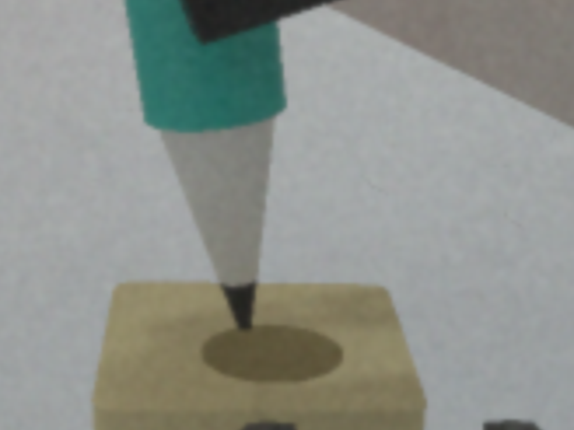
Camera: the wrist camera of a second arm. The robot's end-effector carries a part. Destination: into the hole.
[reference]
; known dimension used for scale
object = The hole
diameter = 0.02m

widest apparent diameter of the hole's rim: 143 px
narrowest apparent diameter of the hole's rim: 58 px
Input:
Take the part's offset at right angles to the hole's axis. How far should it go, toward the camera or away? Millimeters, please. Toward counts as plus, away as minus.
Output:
+4.0 mm
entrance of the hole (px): x=272, y=352
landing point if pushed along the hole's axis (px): x=244, y=340
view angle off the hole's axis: 66 deg
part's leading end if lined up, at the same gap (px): x=272, y=340
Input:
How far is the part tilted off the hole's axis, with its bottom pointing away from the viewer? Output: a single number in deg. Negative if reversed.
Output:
1
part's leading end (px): x=244, y=328
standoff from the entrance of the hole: 1.9 mm
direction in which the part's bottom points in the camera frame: [0.08, 0.85, 0.52]
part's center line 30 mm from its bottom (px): x=215, y=114
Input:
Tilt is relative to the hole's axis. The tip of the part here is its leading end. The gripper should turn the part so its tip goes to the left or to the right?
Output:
So the tip goes to the left.
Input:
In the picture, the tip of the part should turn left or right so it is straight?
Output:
left
